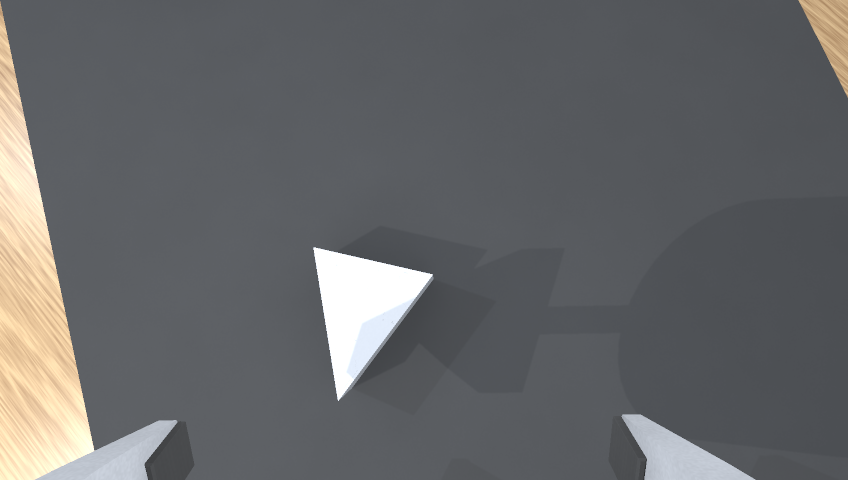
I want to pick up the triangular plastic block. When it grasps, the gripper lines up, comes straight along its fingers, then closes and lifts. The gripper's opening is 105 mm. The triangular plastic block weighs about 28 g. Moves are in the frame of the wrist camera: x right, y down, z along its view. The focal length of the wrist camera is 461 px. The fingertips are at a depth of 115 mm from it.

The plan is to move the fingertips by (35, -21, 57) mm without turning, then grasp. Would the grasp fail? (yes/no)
yes

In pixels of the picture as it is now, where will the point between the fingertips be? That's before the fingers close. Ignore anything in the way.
(500, 317)
